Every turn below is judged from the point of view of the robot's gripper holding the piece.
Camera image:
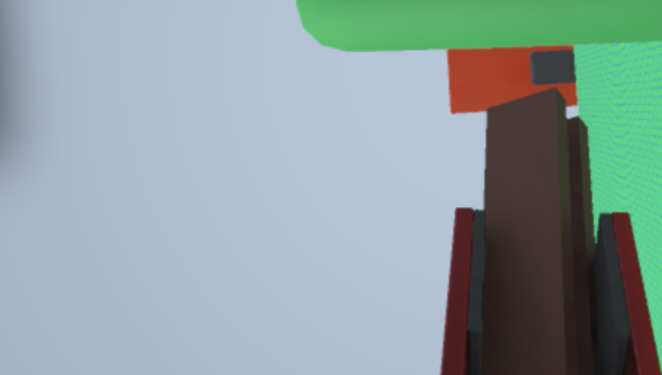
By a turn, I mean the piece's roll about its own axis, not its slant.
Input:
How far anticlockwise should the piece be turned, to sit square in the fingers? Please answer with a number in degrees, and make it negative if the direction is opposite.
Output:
-30
